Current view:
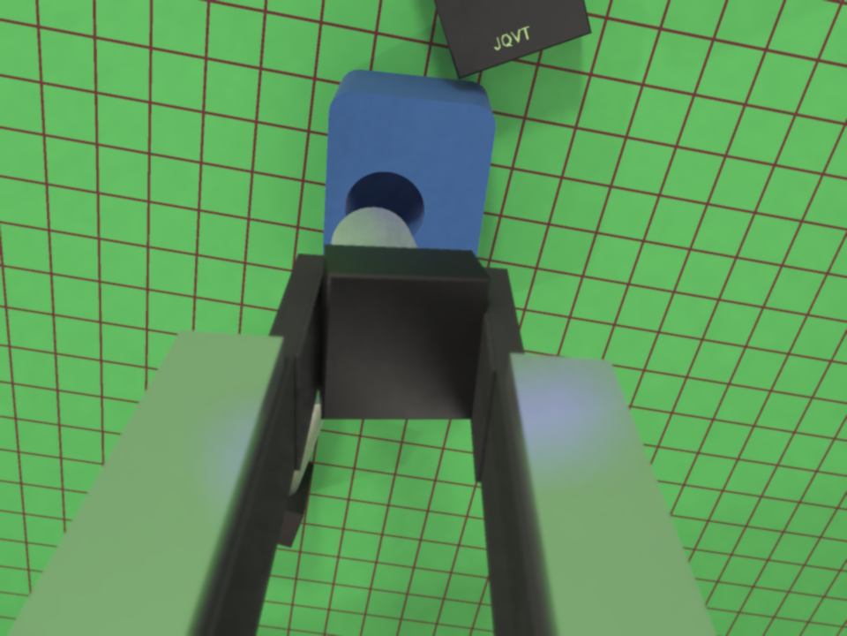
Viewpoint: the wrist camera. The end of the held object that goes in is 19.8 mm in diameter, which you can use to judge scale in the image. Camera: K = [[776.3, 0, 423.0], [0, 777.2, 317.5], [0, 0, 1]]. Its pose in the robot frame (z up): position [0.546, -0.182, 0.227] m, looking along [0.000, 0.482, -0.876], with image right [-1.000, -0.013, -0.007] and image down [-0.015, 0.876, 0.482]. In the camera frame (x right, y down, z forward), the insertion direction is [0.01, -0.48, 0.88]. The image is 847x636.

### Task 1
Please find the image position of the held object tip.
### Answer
(372, 247)
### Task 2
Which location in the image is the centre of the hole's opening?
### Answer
(384, 210)
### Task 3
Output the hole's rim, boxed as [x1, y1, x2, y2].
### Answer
[345, 171, 424, 246]
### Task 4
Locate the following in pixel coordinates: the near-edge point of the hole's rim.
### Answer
(390, 172)
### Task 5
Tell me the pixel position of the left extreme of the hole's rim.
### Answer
(345, 203)
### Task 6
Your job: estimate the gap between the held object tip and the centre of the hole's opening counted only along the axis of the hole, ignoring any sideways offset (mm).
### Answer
26
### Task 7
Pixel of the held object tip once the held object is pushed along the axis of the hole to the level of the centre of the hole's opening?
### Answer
(378, 208)
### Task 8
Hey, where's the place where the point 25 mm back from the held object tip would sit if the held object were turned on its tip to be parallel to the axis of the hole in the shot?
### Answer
(364, 294)
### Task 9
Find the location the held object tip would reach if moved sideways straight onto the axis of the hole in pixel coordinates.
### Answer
(379, 248)
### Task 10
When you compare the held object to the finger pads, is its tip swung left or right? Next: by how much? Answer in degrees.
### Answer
9° left
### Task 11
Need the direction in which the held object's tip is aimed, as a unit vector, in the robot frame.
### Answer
[0.16, 0.09, -0.98]
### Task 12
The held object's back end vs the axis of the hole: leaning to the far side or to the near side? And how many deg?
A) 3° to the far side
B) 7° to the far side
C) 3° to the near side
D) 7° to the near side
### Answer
D
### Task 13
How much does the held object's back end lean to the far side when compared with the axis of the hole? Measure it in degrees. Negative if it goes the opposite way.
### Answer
-7
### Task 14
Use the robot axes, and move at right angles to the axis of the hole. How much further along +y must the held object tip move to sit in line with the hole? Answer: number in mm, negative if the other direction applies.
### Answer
0
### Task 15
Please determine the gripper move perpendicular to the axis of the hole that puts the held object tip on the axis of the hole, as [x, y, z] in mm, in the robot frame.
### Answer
[-1.8, 0.3, 0.0]
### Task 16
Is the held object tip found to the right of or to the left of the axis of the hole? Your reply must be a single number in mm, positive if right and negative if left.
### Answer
-2
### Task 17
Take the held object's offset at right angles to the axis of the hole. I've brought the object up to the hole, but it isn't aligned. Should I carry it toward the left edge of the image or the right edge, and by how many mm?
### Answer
The right edge, 2 mm
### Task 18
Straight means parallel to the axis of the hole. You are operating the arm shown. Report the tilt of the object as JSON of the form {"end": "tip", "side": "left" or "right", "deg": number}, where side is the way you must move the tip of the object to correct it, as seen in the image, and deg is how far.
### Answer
{"end": "tip", "side": "right", "deg": 8}
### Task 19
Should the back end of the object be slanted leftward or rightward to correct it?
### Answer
It should be slanted leftward.
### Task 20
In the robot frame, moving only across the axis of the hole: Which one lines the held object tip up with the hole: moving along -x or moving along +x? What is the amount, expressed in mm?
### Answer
2 mm -x
